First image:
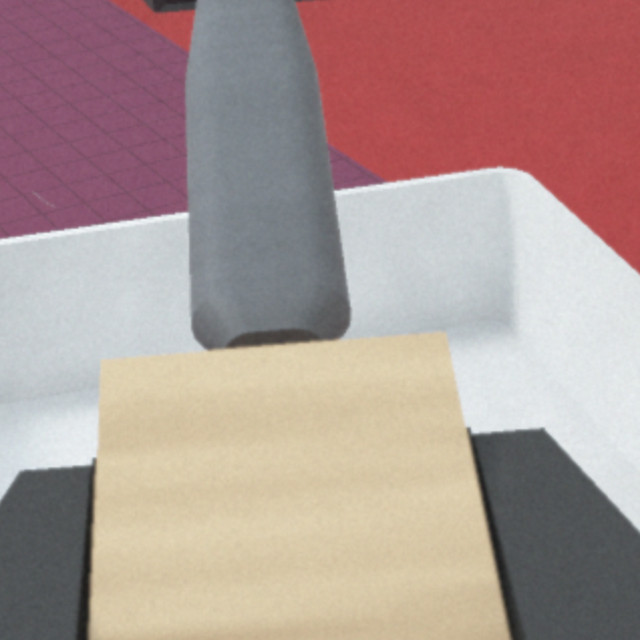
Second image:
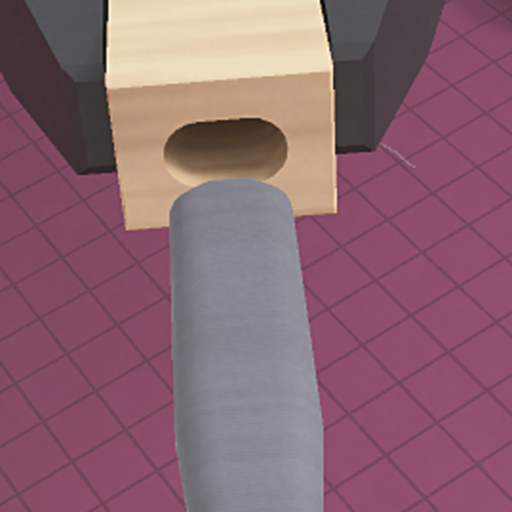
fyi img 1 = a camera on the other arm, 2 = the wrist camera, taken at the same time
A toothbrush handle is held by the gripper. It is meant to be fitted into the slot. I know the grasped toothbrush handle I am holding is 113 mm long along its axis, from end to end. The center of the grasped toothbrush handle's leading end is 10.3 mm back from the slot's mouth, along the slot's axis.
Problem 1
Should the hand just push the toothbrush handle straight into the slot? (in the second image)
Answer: Yes. It's lined up and straight, so slide it straight in.
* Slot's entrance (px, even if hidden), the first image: [280, 434]
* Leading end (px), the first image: [273, 351]
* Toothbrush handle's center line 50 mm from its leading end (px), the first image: [249, 50]
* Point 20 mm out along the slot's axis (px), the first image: [267, 280]
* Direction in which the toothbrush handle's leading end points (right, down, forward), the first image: [0.05, 0.61, -0.79]
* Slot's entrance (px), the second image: [225, 153]
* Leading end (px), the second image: [229, 197]
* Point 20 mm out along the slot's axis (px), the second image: [233, 242]
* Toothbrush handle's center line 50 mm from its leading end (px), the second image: [252, 480]
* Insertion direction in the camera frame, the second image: [-0.06, -0.63, 0.78]
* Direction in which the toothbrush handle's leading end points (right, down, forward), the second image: [-0.06, -0.63, 0.78]
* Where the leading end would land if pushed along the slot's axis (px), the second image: [225, 153]
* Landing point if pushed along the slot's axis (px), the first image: [280, 434]
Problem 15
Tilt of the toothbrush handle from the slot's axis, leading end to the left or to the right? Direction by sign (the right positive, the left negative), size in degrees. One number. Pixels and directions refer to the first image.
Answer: 0
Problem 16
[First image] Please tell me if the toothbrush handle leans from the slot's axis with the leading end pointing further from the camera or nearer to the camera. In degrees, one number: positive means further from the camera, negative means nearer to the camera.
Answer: 0
